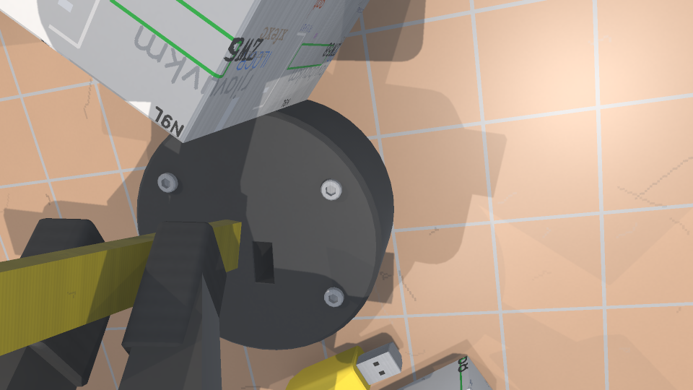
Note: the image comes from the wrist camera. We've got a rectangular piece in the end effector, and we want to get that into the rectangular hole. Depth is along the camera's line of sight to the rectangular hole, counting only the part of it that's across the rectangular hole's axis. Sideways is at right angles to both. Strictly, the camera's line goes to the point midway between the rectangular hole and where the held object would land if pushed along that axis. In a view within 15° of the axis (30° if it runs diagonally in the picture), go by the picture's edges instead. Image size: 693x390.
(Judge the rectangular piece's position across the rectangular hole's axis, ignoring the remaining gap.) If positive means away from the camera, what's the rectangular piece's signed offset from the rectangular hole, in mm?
-9 mm
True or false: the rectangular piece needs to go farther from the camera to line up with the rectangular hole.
True
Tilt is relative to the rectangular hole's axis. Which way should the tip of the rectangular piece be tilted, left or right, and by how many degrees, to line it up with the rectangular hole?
Left, 14.4 degrees
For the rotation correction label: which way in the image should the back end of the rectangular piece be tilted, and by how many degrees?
Right, 14.4°
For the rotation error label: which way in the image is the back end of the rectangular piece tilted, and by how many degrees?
Left, 14.4°
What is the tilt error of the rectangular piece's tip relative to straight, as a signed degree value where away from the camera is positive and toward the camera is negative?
+3.5°
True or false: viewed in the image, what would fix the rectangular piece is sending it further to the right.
True
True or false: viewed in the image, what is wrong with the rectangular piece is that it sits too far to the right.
False
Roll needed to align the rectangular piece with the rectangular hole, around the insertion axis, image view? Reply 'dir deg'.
ccw 3.9
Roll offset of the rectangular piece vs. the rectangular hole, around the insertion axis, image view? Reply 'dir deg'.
cw 3.9
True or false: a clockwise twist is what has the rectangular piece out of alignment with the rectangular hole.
True
